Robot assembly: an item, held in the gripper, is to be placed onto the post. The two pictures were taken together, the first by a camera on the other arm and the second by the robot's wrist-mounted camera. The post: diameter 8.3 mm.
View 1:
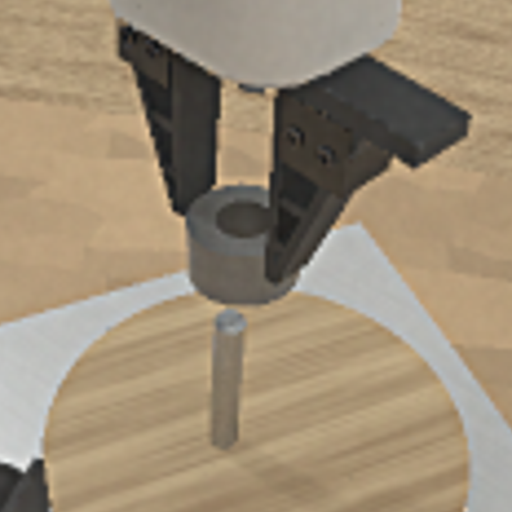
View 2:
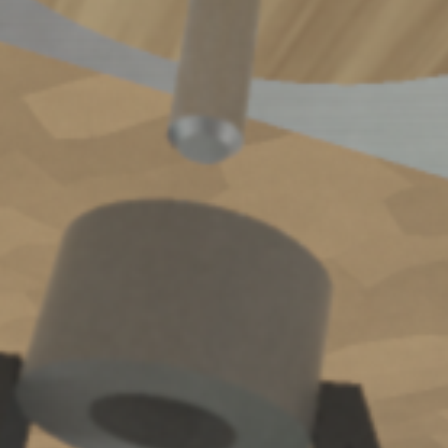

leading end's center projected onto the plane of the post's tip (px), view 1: [240, 315]
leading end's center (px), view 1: [243, 270]
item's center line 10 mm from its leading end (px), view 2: [175, 366]
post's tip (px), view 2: [203, 149]
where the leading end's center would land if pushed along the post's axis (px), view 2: [215, 137]
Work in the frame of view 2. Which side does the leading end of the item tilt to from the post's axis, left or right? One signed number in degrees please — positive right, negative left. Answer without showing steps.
4
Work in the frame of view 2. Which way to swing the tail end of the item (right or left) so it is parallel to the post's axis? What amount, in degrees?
right, 4 degrees
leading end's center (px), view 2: [196, 273]
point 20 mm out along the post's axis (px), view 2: [179, 317]
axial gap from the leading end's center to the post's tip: 16.2 mm
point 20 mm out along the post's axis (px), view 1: [233, 260]
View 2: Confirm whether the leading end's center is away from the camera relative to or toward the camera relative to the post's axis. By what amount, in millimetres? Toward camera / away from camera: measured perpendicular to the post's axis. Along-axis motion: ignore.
toward, 2.5 mm
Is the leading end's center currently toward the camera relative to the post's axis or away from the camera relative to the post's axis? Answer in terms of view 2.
toward
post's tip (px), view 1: [230, 317]
